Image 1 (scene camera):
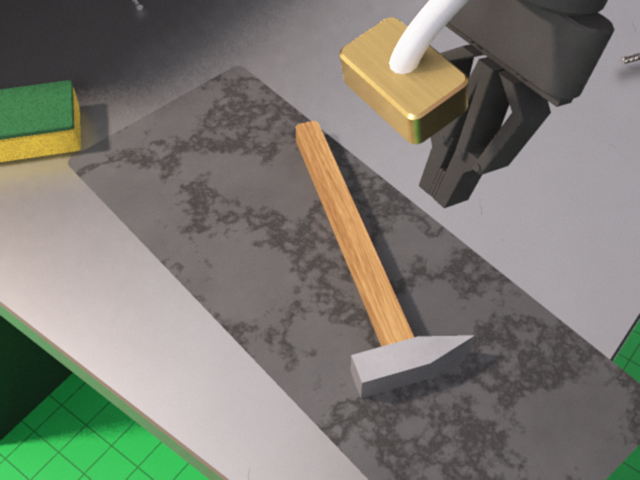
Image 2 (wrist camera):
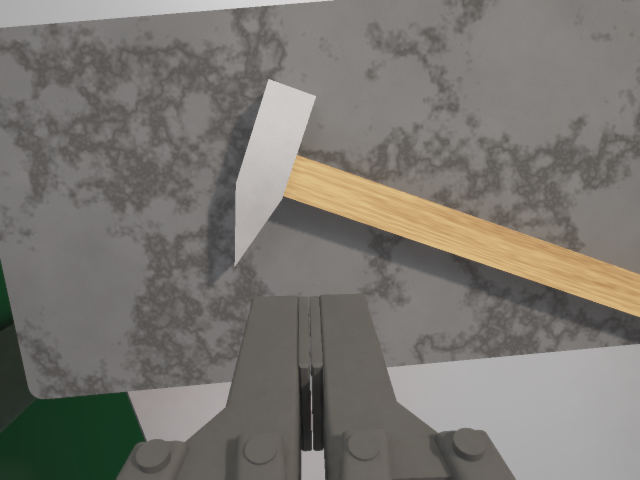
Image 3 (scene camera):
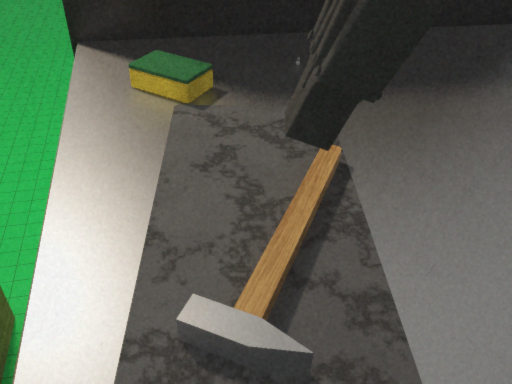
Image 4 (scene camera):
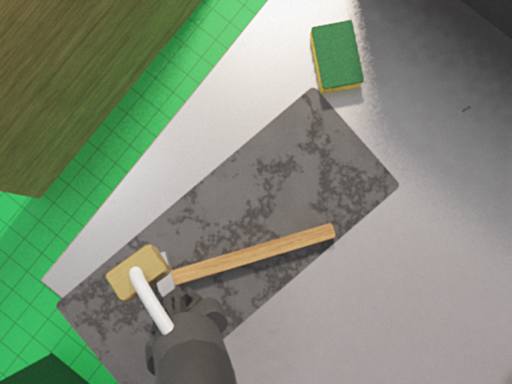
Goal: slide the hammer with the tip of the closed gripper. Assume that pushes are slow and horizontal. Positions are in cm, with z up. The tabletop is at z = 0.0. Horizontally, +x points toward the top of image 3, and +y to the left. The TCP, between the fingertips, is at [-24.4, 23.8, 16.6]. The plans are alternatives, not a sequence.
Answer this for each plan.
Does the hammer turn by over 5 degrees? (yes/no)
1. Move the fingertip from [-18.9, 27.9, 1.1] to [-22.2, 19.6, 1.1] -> yes
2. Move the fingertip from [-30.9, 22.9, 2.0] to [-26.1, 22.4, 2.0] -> yes
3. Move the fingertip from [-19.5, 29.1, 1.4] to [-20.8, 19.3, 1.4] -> yes
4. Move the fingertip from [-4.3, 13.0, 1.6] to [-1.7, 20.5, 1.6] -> yes
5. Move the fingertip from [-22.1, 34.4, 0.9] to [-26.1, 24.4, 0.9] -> yes
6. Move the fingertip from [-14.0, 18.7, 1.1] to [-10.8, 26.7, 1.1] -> yes
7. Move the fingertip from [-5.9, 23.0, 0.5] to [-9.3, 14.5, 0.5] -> yes
